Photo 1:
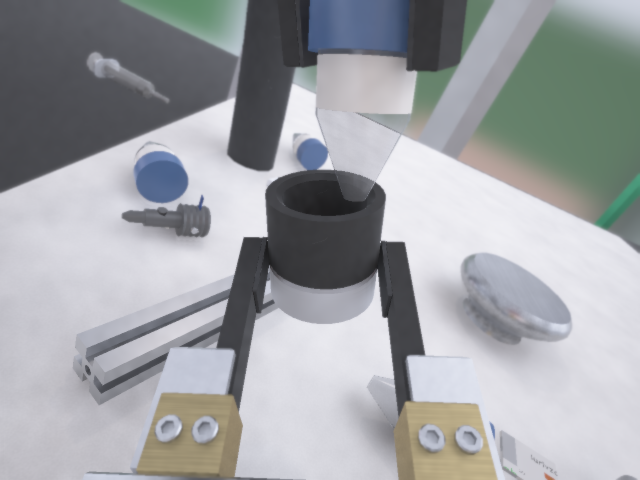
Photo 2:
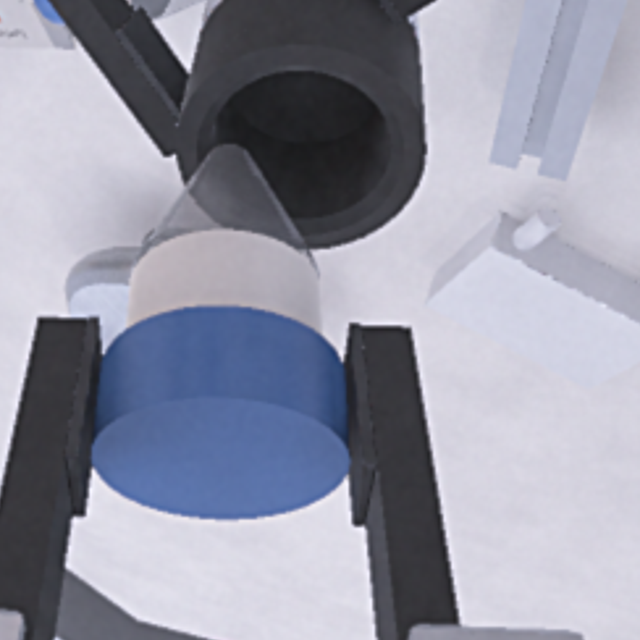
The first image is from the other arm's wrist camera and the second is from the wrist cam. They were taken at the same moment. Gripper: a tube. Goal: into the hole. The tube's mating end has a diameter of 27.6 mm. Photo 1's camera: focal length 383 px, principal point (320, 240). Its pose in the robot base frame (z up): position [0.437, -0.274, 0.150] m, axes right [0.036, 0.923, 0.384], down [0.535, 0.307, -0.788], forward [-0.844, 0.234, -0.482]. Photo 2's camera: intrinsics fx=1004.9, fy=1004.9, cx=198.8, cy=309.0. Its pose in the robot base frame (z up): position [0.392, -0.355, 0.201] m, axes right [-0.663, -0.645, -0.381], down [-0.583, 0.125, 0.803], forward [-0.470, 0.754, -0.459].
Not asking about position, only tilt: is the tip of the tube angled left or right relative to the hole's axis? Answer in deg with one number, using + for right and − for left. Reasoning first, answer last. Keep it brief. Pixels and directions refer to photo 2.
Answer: Tip at (228, 159)
50 mm back along its center line: (220, 433)
If it were straight, that would be at (189, 397)
The difference has a component of 34.3 px right
At about 7.8 px/mm, that's 34.3 / 7.8 = 4.4 mm
Its back end leans asin(4.4 / 50) = 5° that way, so its tip points left
Answer: -5
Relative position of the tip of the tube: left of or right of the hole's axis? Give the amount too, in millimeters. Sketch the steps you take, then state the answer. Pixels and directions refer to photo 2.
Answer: Tip at (228, 159), hole at (299, 156)
Gap along the axis ≈ 1.1 mm
Pushed straight in, it lands at (229, 156)
Its miss has a component of 69.2 px left
Scale that way ≈ 6.24 px/mm
Offset = 69.2 / 6.24 = 11.1 mm
Answer: left, 11.1 mm
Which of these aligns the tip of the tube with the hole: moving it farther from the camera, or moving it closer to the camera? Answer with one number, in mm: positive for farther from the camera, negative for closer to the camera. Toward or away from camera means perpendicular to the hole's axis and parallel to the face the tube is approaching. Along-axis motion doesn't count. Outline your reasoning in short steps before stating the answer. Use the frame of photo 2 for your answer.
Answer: Photo 2: tip at (228, 159), hole at (299, 156)
Photo 1: tip at (354, 198), hole at (325, 192)
Let g be the gap along the axis, d the offset away from photo 2's camera, and s the offset to the right in photo 2
s ≈ -11.1 mm
In photo 2 it looks 1.3 mm out along the axis: 0.59 g + 0.81 d + 0.05 s = 1.3
In photo 1 it looks -1.7 mm out along the axis: 0.91 g + 0.32 d + 0.28 s = -1.7
Solving: g = 1.0 mm, d = 1.6 mm
Answer: -1.6
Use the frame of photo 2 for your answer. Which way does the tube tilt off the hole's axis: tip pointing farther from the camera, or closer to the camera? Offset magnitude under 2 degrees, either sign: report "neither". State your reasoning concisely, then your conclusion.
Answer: Tip at (228, 159)
50 mm back along its center line: (220, 433)
If it were straight, that would be at (189, 397)
The difference has a component of 35.2 px farther from the camera
At about 4.91 px/mm, that's 35.2 / 4.91 = 7.2 mm
Its back end leans asin(7.2 / 50) = 8° that way, so its tip points closer to the camera
Answer: closer
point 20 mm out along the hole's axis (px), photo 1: (327, 132)
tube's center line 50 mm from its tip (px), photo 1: (371, 17)
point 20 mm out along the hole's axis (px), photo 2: (292, 238)
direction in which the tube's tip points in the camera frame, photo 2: [0.04, -0.80, 0.59]
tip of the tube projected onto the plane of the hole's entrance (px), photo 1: (354, 201)
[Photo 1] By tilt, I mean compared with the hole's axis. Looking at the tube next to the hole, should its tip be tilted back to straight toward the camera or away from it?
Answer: Its tip should be tilted back away from the camera.
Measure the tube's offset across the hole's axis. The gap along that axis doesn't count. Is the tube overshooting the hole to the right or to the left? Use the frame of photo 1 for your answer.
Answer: right
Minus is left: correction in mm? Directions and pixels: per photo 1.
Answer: -9.5 mm
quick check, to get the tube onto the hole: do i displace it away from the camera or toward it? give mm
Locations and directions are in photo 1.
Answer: away from the camera, 5.9 mm
